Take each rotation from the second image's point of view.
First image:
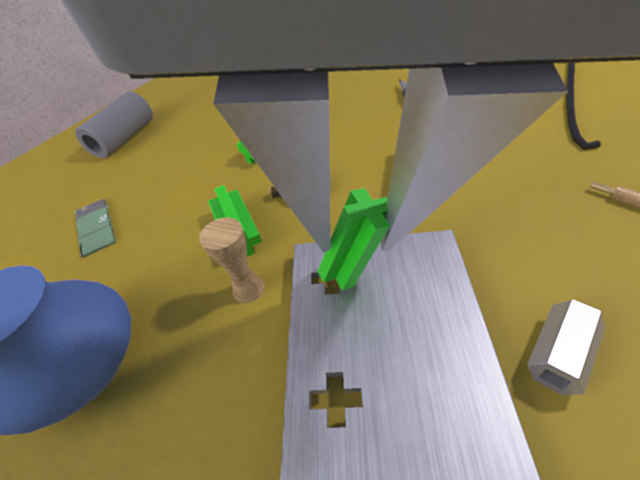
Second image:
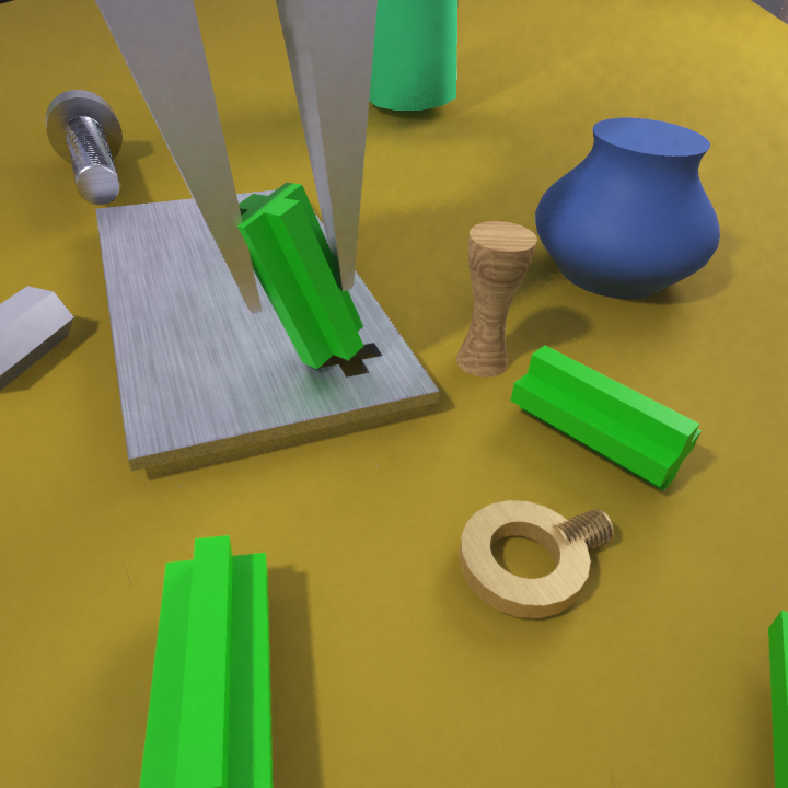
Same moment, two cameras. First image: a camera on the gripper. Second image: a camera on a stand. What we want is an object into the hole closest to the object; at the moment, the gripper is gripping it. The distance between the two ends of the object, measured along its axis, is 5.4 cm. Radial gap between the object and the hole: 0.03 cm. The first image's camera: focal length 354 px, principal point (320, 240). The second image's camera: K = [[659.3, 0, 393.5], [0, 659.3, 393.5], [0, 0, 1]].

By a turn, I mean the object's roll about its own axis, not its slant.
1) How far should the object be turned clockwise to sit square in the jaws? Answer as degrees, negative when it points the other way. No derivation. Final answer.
25.1

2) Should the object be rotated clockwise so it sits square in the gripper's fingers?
Yes
